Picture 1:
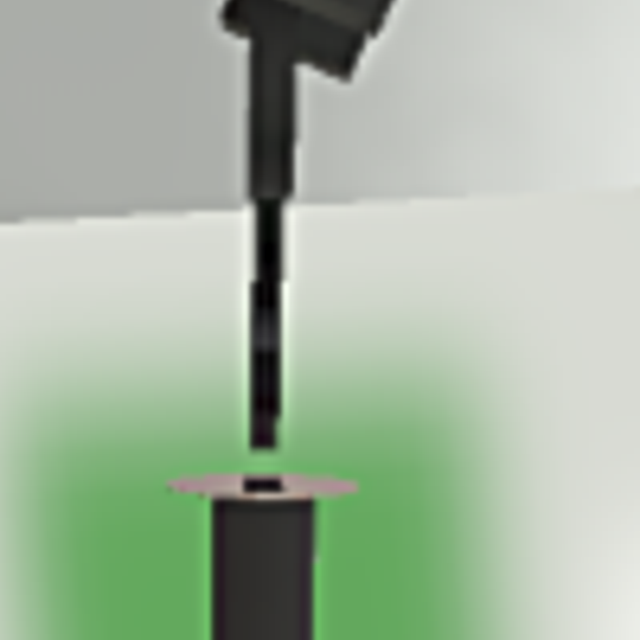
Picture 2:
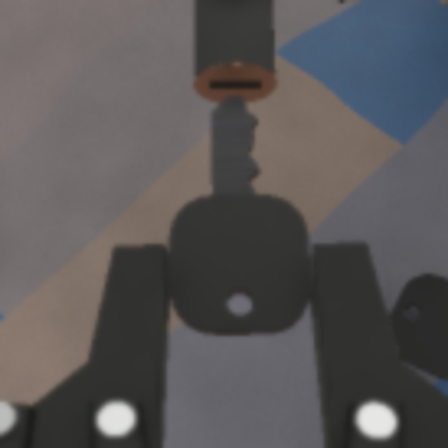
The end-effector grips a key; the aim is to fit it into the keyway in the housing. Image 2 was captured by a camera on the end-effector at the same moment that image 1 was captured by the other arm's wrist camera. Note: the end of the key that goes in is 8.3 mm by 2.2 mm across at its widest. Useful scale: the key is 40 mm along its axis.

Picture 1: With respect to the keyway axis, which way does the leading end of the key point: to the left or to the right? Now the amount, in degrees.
0°

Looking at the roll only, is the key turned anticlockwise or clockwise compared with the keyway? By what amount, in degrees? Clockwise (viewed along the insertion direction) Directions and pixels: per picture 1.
0°

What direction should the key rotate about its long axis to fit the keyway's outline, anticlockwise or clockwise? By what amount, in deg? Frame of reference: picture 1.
0°
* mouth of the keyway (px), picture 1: x=263, y=485
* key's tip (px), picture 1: x=263, y=450
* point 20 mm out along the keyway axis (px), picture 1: x=268, y=210
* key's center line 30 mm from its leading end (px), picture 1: x=271, y=28
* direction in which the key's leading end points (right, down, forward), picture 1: [0.00, 0.98, 0.18]
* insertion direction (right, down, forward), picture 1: [0.00, 0.98, 0.18]
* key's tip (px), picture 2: x=235, y=98
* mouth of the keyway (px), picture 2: x=235, y=84
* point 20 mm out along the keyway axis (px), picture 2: x=237, y=194
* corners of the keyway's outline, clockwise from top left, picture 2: x=208, y=80, x=261, y=79, x=261, y=88, x=209, y=89
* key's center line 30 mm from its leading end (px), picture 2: x=239, y=269
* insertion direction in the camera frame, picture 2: [0.02, -0.91, 0.40]
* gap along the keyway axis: 2.6 mm
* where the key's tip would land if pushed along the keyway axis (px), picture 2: x=235, y=84
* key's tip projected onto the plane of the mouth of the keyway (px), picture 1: x=263, y=485
